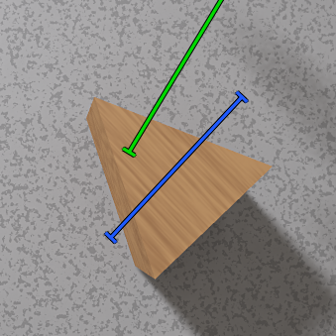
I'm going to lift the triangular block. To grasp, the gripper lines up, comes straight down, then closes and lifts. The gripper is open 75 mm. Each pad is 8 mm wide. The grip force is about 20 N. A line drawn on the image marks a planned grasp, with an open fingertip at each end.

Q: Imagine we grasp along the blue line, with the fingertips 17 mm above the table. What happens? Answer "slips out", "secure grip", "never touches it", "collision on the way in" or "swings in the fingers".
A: secure grip
